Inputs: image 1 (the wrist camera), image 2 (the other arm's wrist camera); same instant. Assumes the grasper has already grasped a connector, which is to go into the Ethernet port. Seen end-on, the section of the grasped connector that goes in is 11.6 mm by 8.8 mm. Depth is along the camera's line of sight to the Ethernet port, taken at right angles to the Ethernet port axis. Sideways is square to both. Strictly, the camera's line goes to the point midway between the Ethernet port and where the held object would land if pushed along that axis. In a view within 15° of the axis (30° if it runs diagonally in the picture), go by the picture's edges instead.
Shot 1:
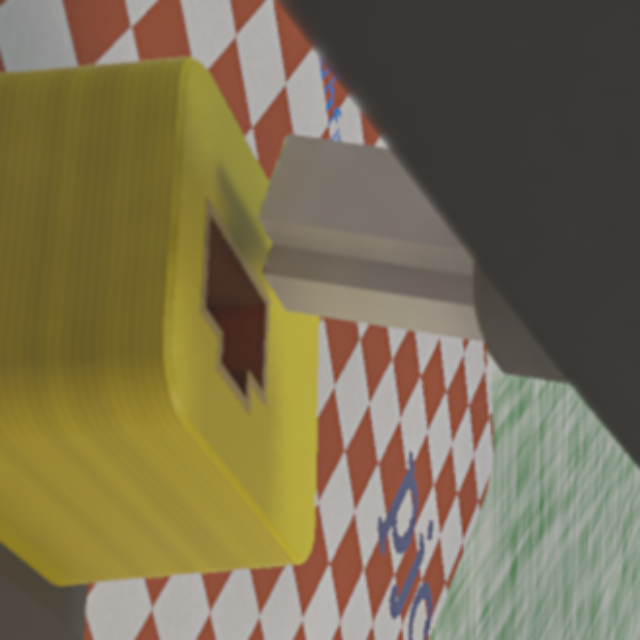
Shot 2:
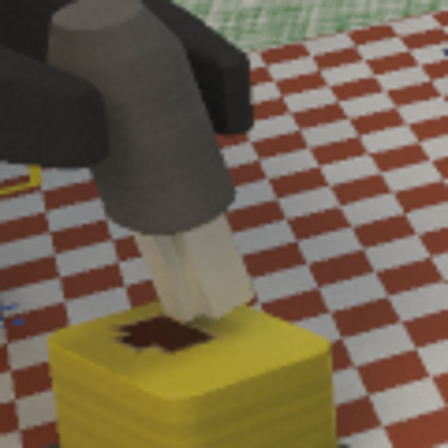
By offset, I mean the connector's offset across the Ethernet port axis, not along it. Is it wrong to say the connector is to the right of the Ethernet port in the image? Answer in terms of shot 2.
No
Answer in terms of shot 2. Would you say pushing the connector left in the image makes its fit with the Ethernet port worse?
No
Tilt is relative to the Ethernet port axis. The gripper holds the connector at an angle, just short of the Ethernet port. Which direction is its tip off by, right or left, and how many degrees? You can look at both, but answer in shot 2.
Right, 13 degrees
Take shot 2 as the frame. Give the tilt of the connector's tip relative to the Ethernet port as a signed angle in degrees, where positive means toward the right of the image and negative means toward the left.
+13°
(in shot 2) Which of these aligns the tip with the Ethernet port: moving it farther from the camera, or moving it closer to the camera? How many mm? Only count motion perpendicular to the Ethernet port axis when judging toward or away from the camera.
Closer, 2.9 mm
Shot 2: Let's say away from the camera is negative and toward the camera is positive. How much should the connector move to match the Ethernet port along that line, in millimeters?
+2.9 mm
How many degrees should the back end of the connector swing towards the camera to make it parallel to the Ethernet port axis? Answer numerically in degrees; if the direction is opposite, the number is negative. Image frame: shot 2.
-9
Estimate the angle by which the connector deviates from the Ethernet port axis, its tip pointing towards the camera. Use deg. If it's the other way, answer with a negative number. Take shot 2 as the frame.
-9
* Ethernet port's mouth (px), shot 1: (237, 305)
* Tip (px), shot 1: (295, 222)
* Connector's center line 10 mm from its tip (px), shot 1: (437, 244)
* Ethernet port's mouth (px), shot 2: (166, 333)
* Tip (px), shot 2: (210, 298)
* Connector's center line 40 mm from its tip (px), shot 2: (107, 37)
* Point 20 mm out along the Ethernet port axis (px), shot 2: (151, 194)
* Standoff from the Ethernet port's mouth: 3.4 mm
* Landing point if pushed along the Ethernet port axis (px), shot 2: (212, 321)
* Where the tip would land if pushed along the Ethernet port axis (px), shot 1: (244, 226)
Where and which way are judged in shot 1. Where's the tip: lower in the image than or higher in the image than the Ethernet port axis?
Higher
